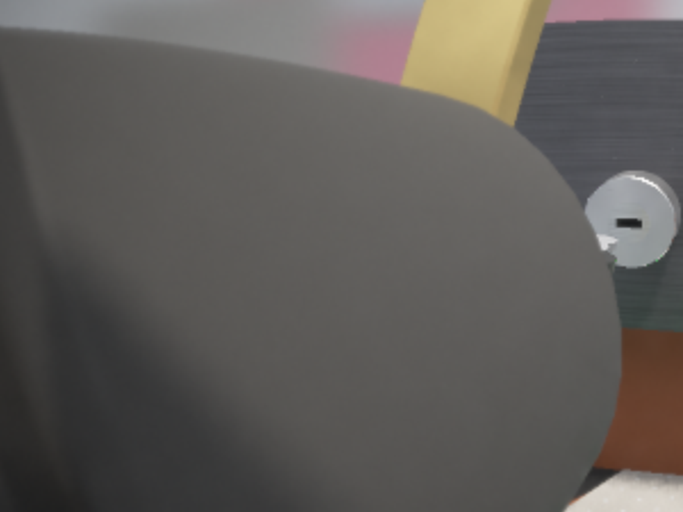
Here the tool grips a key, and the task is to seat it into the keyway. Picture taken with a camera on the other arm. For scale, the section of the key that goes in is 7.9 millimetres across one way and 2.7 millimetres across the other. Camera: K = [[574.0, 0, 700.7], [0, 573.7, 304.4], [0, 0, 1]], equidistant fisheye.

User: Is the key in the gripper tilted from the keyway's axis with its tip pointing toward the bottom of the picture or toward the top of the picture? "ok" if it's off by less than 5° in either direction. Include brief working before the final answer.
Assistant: Tip at (612, 242)
10 mm back along its center line: (602, 245)
If it were straight, that would be at (603, 252)
The difference has a component of 6.3 px toward the top of the picture
At about 3.55 px/mm, that's 6.3 / 3.55 = 1.8 mm
Its tail end leans asin(1.8 / 10) = 10° that way, so its tip points toward the bottom of the picture
Answer: Down

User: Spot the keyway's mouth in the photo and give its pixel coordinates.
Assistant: (628, 223)

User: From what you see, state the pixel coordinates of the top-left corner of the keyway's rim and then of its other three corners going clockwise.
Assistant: (616, 218), (641, 219), (641, 228), (616, 227)

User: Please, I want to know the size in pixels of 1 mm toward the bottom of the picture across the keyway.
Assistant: 3.0

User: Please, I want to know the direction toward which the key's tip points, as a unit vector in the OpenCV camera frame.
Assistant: [0.10, -0.21, 0.97]

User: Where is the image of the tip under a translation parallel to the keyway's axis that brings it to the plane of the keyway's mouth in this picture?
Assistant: (628, 223)

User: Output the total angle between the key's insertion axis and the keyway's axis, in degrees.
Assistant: 10
